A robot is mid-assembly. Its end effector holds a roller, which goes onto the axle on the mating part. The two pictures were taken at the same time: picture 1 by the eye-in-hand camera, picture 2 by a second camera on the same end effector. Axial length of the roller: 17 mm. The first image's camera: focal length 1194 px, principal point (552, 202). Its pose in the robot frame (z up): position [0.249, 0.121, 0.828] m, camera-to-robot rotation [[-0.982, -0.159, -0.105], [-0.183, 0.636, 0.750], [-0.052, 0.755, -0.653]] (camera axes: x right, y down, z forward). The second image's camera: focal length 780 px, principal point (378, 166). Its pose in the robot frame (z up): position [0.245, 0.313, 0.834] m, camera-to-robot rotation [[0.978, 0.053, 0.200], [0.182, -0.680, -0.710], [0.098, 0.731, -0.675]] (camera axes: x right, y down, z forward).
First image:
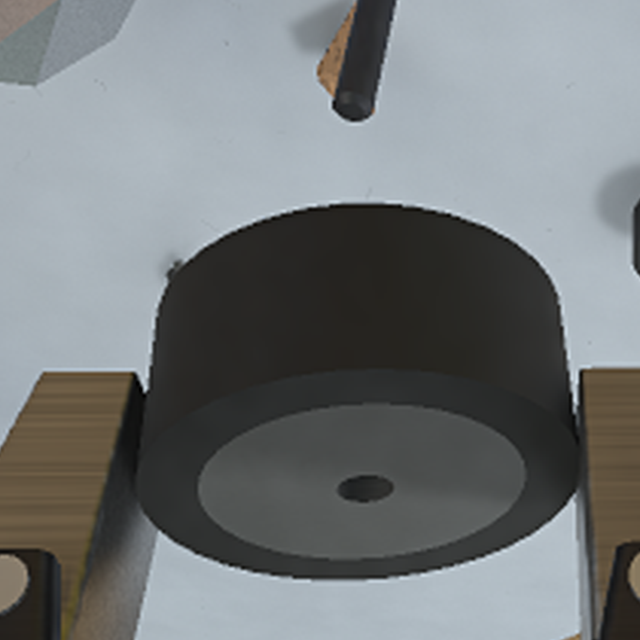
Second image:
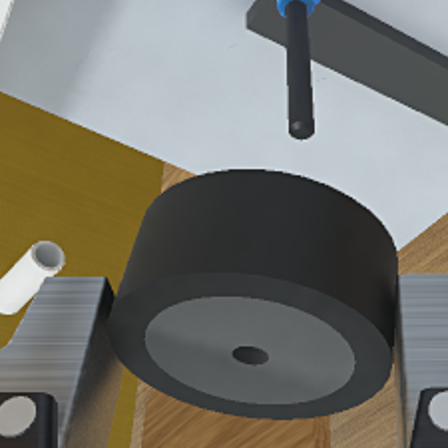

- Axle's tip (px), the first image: (351, 112)
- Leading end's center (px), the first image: (363, 326)
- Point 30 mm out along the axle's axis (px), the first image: (299, 338)
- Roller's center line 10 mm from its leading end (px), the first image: (364, 416)
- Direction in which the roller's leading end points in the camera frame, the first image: [-0.11, -0.76, 0.64]
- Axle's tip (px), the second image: (301, 134)
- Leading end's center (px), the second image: (270, 252)
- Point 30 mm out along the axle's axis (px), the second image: (308, 275)
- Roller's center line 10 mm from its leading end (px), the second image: (259, 309)
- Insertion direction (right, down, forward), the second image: [-0.10, -0.73, 0.68]
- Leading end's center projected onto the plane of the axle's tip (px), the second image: (270, 127)
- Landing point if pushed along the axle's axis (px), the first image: (401, 128)
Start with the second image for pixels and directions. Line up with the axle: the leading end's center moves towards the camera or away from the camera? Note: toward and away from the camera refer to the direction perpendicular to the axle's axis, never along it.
Away
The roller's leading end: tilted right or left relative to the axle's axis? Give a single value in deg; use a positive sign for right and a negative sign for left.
9
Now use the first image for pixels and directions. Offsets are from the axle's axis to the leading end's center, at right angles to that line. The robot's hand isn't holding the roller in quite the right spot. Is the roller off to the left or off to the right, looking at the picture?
It's off to the right.
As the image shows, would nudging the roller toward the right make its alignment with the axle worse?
Yes
